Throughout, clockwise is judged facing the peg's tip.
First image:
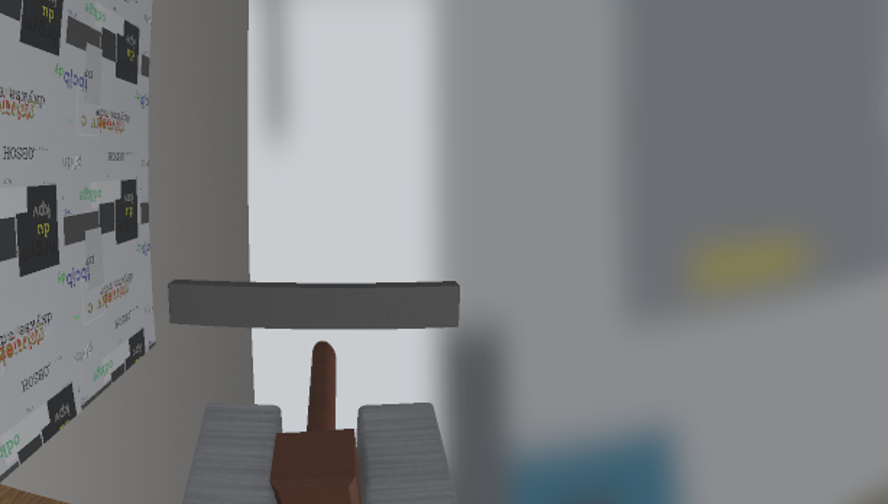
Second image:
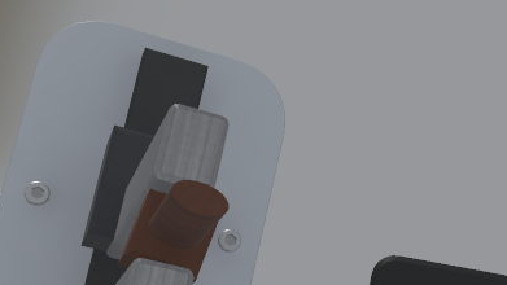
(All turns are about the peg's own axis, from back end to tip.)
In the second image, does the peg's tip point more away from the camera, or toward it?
toward
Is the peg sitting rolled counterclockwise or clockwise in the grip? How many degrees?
clockwise, 8°
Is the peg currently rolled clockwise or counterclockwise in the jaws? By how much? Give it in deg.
clockwise, 8°
